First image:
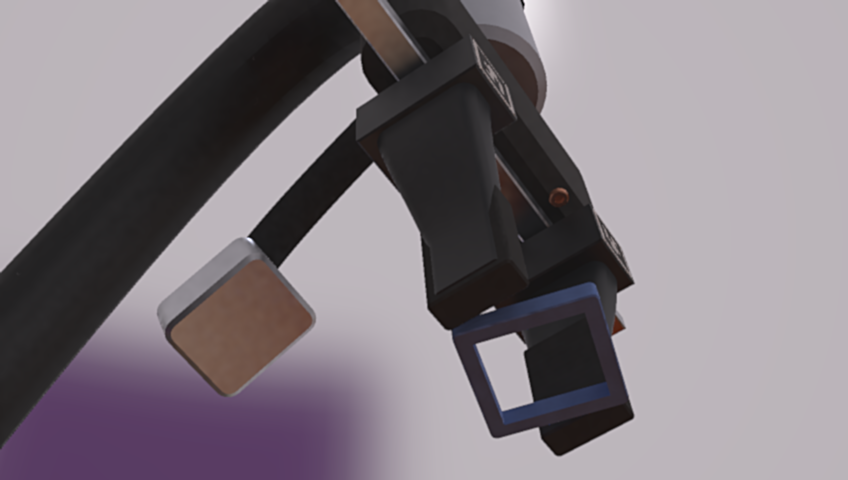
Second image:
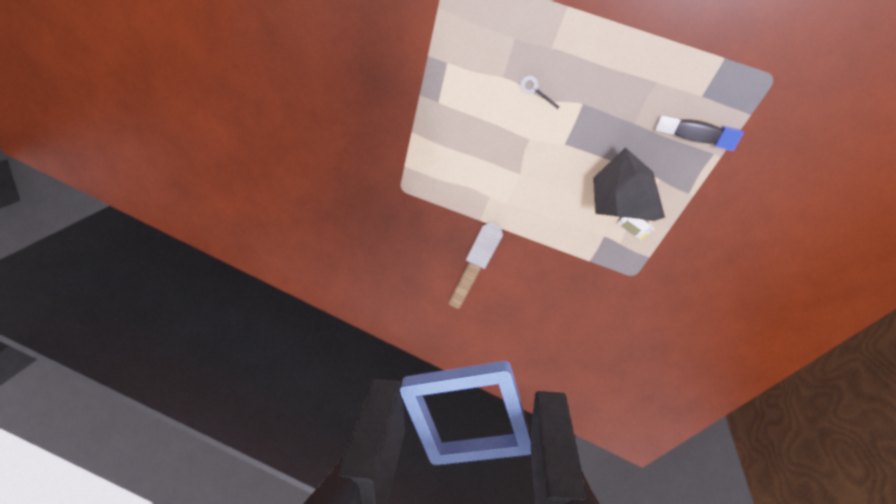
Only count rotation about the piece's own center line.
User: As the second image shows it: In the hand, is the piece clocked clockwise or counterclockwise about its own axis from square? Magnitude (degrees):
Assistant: 16° counterclockwise
